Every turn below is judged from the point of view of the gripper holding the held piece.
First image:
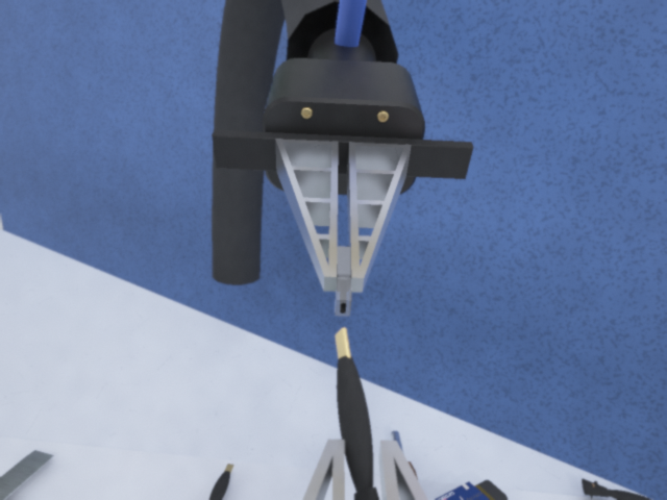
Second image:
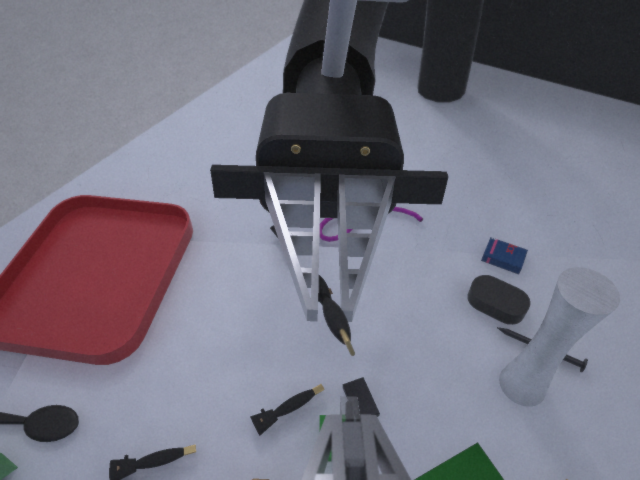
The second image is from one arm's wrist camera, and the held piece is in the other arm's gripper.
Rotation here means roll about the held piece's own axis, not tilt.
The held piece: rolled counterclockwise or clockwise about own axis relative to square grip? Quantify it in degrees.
Clockwise, 24°

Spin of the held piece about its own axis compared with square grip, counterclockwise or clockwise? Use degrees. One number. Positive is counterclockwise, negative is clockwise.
-24
